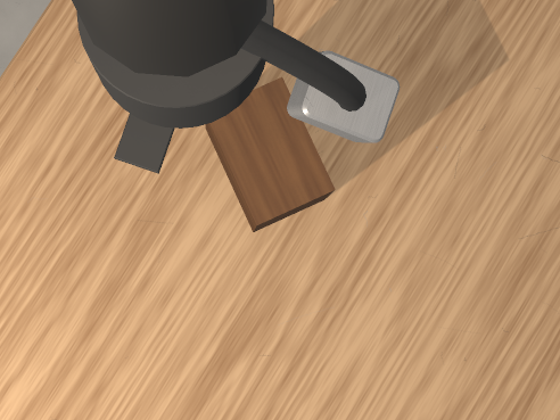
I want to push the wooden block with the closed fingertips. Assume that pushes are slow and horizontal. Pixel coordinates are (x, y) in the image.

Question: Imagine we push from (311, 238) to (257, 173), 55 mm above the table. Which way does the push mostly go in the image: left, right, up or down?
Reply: up

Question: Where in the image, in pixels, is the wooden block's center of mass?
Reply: (267, 157)

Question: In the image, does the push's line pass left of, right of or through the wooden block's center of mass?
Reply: Left of it

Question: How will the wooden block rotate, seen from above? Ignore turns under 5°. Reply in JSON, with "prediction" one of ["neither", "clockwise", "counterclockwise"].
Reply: {"prediction": "clockwise"}
